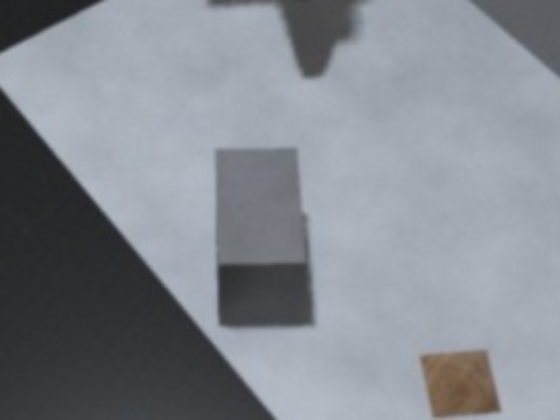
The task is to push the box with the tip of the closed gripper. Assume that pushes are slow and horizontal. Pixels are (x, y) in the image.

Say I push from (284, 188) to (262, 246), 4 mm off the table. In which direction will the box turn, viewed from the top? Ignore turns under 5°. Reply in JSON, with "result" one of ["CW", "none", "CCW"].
{"result": "none"}
